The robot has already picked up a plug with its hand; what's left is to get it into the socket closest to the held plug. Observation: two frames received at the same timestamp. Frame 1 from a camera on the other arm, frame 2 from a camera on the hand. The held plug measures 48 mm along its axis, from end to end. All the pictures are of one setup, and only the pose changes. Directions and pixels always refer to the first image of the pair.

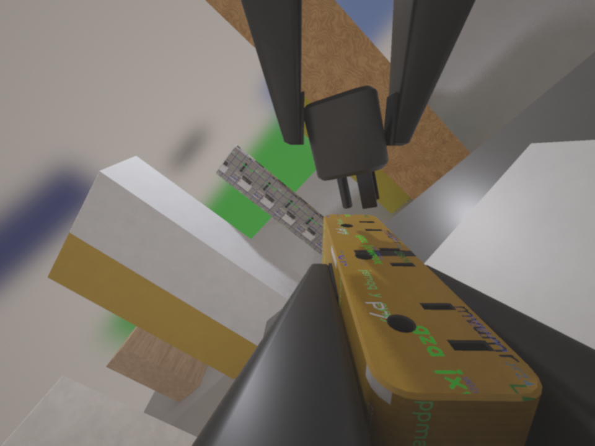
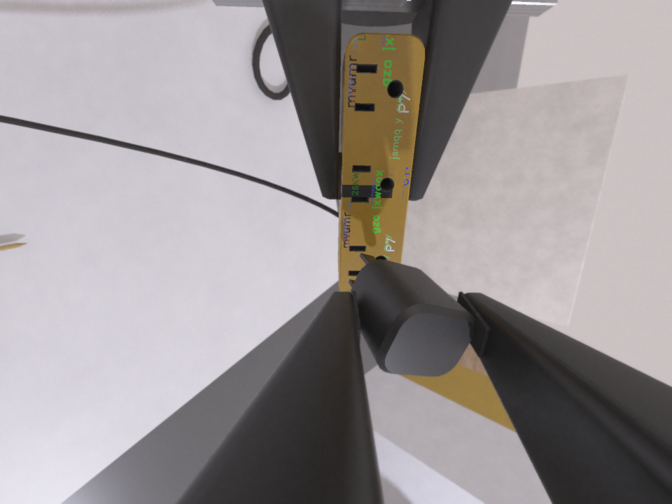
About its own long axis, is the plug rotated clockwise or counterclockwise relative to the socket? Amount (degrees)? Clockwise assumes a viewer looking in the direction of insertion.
20 degrees clockwise
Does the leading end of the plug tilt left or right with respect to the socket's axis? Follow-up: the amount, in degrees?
15 degrees right
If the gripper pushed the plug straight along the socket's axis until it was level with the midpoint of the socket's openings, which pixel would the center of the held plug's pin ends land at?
(358, 225)

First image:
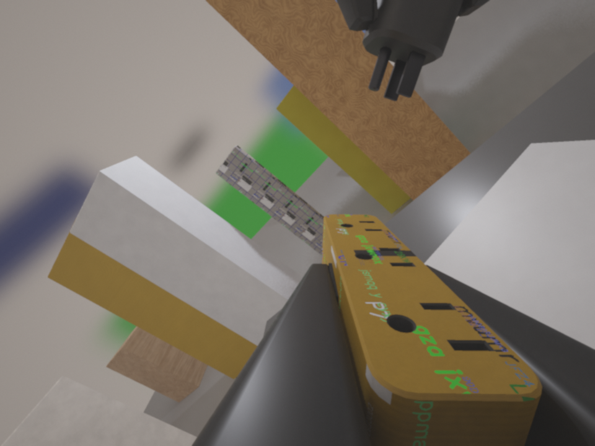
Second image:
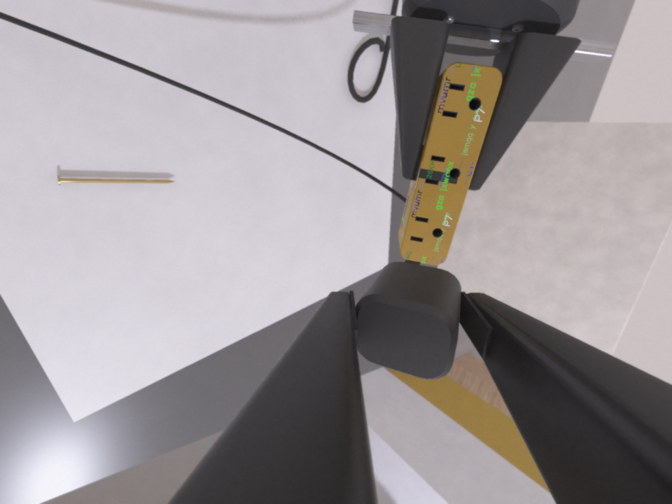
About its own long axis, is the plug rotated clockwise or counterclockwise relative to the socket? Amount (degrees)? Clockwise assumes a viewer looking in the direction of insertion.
7 degrees counterclockwise
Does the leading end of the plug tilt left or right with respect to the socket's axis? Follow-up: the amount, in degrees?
14 degrees left
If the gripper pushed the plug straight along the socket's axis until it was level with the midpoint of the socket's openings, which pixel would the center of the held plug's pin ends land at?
(374, 223)
